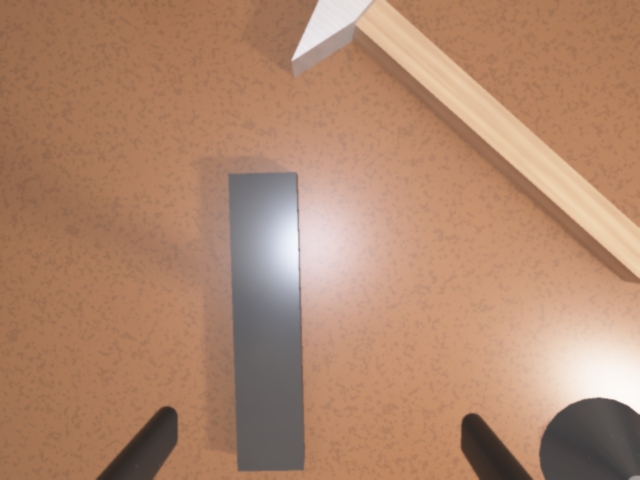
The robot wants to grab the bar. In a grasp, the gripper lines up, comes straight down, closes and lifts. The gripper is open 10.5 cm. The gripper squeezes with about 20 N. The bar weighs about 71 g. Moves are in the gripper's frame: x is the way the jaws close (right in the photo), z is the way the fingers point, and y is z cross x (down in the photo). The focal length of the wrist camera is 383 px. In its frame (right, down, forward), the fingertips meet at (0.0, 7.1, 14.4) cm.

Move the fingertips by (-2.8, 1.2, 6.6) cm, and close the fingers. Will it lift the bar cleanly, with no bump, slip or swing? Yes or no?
Yes
